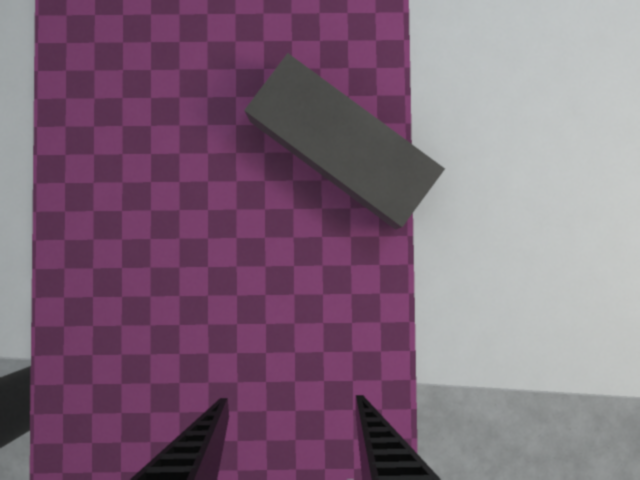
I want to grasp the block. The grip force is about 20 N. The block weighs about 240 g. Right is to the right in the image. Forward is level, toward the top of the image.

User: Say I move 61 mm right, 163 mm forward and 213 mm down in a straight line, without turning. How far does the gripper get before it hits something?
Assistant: About 236 mm
